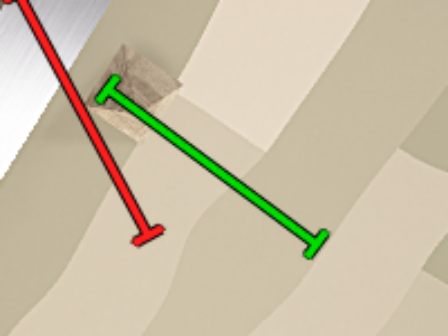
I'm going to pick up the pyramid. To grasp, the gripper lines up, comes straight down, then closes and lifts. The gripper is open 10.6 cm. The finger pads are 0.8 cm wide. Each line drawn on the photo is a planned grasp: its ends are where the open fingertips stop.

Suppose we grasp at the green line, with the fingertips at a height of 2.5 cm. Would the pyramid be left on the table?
No.
